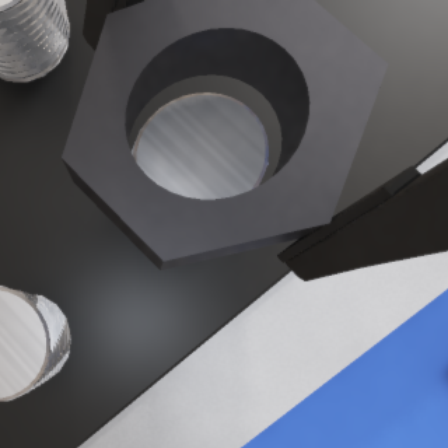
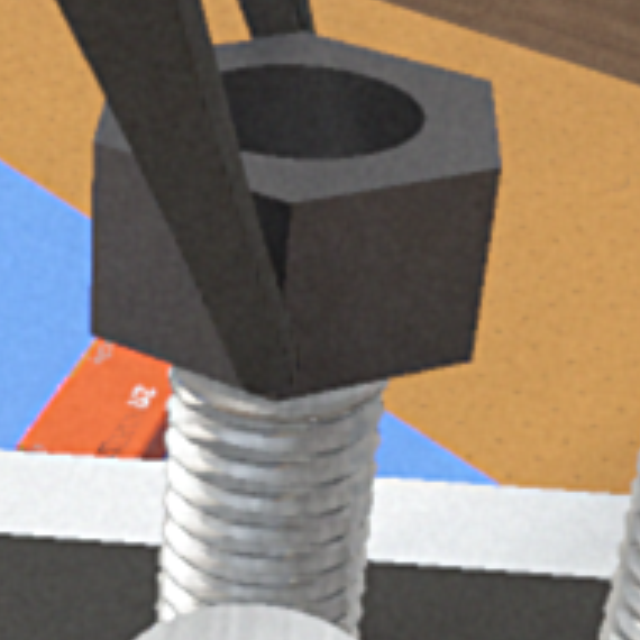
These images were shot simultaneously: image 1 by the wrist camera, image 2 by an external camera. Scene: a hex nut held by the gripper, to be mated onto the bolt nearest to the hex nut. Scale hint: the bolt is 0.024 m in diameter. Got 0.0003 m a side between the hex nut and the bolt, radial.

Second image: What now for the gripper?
It's lined up and straight, so guide it straight on.
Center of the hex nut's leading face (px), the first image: (202, 147)
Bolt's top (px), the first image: (199, 155)
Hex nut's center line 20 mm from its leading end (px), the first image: (213, 114)
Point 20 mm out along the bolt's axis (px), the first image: (209, 126)
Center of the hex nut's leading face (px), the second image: (283, 300)
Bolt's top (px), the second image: (279, 356)
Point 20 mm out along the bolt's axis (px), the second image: (293, 176)
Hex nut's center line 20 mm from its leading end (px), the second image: (299, 113)
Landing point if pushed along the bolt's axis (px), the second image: (279, 356)
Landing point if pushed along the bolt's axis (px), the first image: (199, 155)
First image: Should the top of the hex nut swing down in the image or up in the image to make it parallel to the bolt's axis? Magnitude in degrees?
0°
